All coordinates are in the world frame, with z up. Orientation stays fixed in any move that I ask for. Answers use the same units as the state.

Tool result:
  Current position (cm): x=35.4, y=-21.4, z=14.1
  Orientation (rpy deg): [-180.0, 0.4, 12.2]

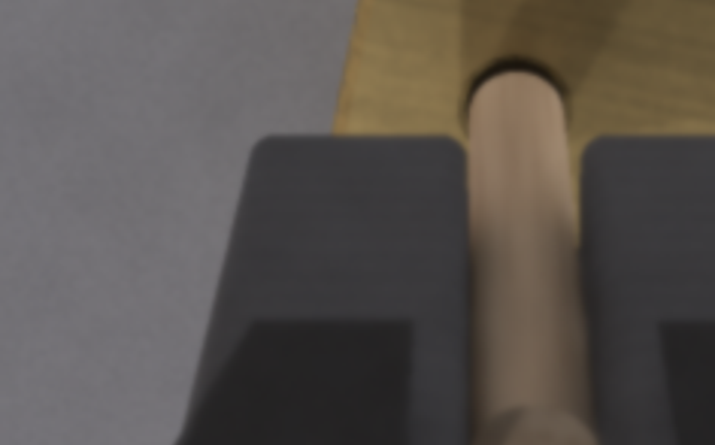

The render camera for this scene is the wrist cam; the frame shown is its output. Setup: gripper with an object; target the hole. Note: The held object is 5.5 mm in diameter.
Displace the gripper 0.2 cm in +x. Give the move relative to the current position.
x=0.2, y=0.0, z=0.0
